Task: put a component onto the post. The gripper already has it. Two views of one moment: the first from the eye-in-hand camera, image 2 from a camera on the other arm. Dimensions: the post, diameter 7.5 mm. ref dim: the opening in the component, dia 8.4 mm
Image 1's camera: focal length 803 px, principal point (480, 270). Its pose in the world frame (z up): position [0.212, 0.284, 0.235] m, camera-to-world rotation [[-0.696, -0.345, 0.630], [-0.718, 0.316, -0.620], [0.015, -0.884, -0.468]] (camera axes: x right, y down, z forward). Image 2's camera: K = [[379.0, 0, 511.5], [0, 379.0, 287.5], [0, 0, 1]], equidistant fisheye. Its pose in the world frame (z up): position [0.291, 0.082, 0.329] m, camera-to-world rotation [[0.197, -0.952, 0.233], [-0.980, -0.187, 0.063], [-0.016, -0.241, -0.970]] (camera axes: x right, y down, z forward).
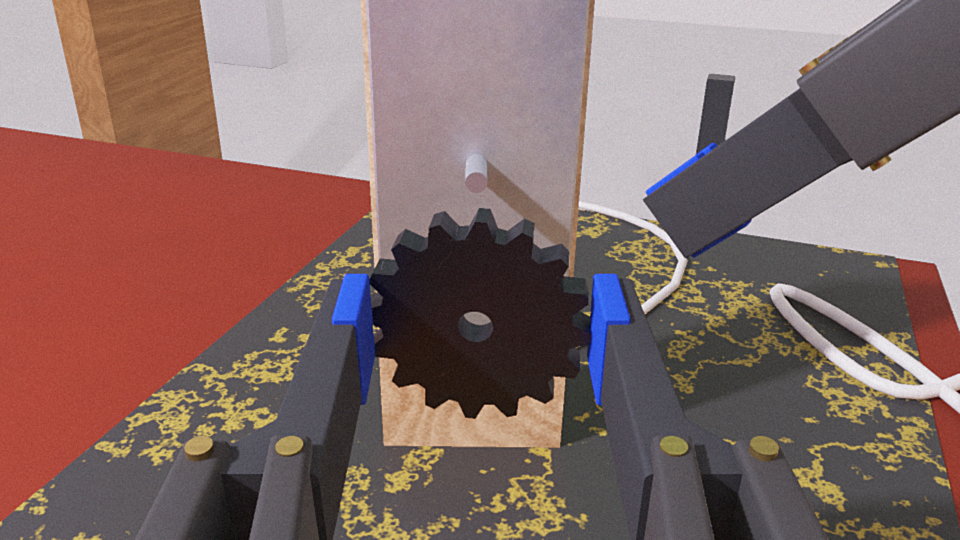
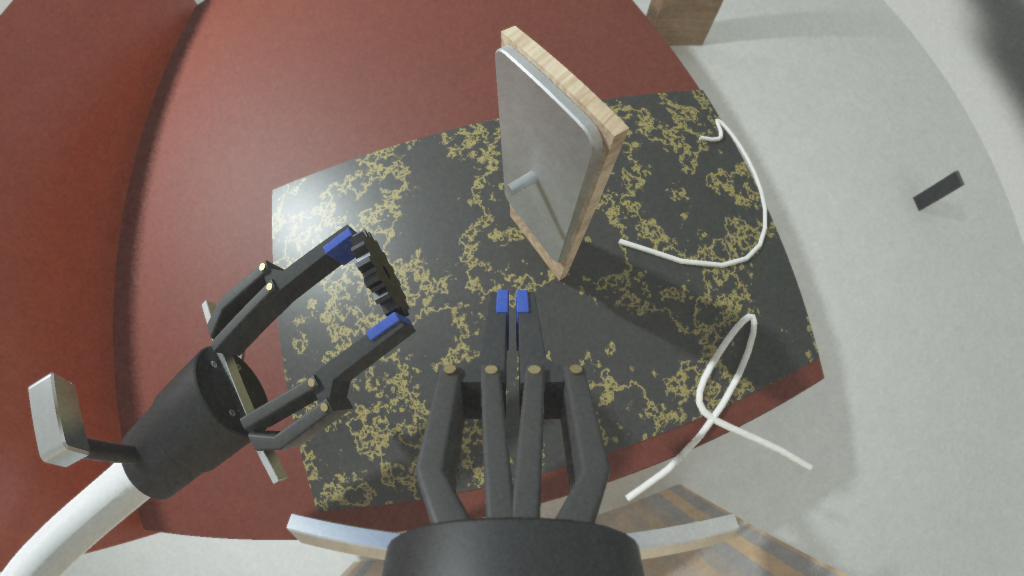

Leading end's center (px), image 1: (479, 310)
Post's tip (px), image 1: (476, 182)
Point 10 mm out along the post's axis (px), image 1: (476, 194)
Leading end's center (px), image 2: (386, 272)
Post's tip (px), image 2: (510, 190)
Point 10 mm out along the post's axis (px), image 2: (495, 199)
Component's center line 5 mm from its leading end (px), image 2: (379, 276)
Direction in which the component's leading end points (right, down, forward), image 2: [0.88, -0.46, 0.10]
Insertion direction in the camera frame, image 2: [0.82, -0.55, 0.12]
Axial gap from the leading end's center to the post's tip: 84.4 mm
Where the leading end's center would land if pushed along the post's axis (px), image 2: (511, 191)
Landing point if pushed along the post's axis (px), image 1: (479, 182)
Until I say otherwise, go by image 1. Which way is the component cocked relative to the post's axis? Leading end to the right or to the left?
Right
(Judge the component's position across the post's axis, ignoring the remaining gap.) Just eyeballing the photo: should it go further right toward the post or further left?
It should go further left.
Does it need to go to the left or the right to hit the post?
left
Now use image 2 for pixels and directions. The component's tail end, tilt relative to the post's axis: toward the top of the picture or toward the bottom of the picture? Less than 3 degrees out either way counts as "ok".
Up
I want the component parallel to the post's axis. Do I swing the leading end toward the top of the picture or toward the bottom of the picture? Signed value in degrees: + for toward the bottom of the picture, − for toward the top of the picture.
-6
